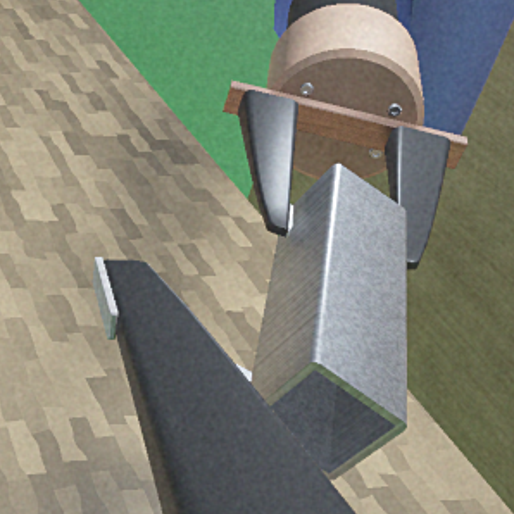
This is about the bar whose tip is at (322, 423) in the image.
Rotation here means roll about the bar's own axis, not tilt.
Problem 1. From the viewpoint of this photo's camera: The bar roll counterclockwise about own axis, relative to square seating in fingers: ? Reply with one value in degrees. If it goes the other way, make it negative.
-21.2
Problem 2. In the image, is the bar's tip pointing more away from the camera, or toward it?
toward
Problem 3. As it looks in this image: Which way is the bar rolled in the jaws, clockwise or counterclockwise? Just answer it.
clockwise
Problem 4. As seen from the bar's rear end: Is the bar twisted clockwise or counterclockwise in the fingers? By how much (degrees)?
counterclockwise, 21.2°
